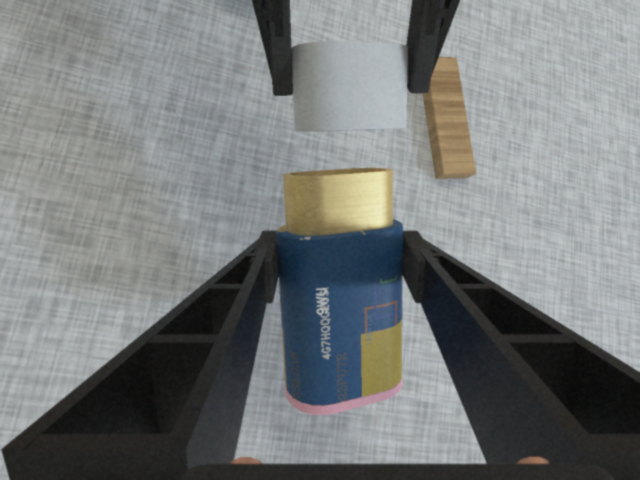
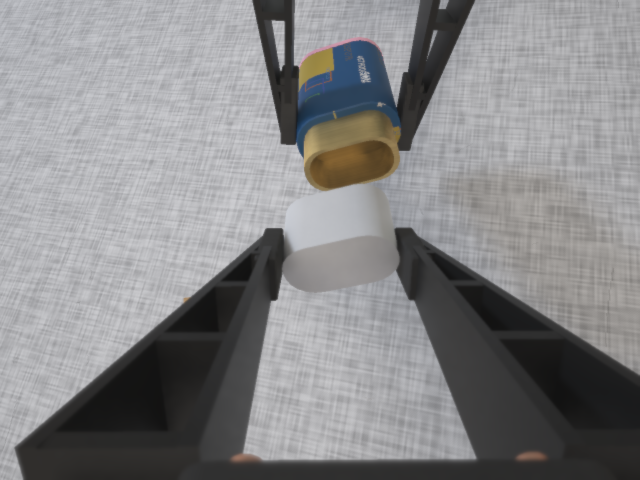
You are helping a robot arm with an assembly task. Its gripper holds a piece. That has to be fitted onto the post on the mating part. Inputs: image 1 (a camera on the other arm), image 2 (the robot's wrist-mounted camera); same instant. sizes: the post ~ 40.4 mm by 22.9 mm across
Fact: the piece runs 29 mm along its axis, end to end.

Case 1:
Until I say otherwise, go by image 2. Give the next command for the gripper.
Swing the piece's tail end 2° away from the viewer, pivoting on its leading end. Move the piece 7.8 mm to the right and 12.7 mm toward the viewer. Then push it straight on.

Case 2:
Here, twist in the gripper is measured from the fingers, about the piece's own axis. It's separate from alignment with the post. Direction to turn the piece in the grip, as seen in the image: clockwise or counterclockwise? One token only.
clockwise
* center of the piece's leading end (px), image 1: [350, 129]
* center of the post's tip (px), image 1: [338, 171]
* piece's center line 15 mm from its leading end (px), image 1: [350, 88]
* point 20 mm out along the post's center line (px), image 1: [337, 114]
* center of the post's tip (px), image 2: [351, 165]
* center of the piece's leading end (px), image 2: [337, 213]
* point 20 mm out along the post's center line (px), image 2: [355, 197]
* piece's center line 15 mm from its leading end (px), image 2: [338, 238]
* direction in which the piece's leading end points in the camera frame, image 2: [-0.01, -0.69, 0.72]
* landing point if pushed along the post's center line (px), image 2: [335, 190]
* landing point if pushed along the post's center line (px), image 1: [351, 168]
